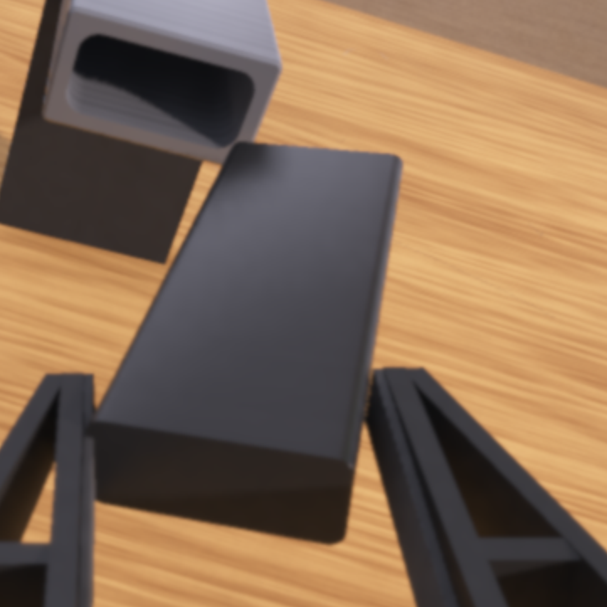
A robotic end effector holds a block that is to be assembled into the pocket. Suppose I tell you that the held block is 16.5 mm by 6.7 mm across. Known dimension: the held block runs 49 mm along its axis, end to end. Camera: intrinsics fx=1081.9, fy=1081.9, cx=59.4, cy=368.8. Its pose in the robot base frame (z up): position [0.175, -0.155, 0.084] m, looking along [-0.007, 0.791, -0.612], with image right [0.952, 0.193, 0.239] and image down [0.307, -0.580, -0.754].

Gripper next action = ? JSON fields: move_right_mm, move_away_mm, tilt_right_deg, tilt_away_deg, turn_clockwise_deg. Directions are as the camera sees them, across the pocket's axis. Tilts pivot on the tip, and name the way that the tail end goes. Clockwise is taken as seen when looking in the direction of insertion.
{"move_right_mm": -13.7, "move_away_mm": -7.8, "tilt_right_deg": 13, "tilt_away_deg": 8, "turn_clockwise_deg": 17}
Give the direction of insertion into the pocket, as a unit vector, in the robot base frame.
[-0.13, 0.99, 0.00]
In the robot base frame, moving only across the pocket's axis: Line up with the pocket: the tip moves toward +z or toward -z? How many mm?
1 mm +z
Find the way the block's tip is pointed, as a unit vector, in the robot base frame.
[0.13, 0.99, -0.02]
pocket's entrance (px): [159, 92]
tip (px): [312, 180]
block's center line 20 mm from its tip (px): [282, 272]
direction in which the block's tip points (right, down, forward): [0.31, -0.52, 0.79]
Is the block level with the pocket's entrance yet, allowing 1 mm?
no
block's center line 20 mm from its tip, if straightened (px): [341, 295]
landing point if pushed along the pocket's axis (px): [302, 138]
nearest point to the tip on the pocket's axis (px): [160, 132]
